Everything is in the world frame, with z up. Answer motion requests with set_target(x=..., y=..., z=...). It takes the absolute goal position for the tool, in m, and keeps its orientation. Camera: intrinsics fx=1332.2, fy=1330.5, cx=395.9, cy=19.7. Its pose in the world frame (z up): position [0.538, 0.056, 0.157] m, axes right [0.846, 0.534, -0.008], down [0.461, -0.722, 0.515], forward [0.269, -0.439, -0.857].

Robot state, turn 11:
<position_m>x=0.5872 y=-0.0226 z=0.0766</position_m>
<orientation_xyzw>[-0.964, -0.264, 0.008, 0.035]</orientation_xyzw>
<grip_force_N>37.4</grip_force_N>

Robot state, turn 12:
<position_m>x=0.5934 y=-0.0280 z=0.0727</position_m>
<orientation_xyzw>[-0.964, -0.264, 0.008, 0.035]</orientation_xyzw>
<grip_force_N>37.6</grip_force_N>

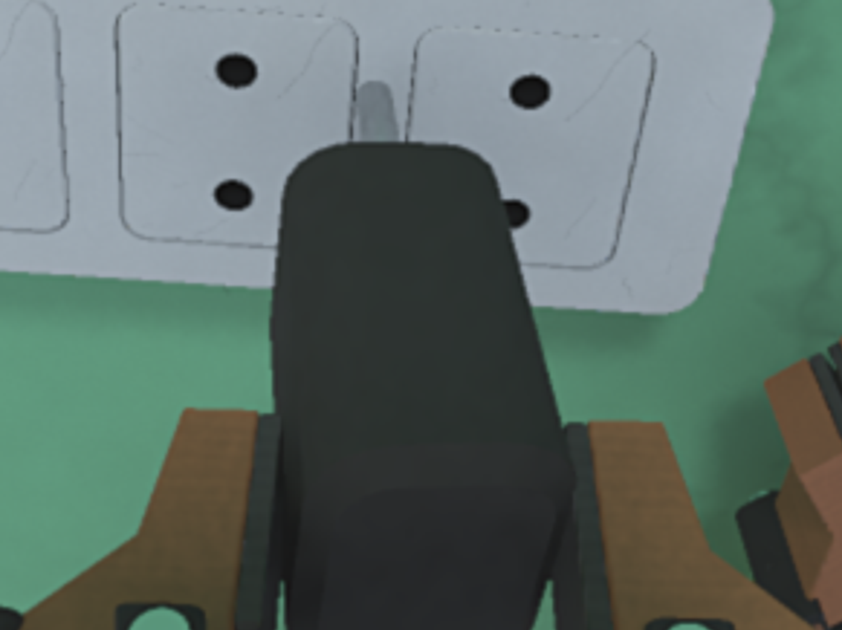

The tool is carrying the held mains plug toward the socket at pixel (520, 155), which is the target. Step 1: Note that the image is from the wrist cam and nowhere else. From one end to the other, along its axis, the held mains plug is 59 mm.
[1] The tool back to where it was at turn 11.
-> set_target(x=0.5872, y=-0.0226, z=0.0766)

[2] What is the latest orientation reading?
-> [-0.964, -0.264, 0.008, 0.035]

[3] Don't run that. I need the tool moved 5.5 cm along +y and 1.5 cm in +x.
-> set_target(x=0.6084, y=0.0270, z=0.0727)

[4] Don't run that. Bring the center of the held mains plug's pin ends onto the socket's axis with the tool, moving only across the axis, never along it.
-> set_target(x=0.6104, y=-0.0188, z=0.0727)
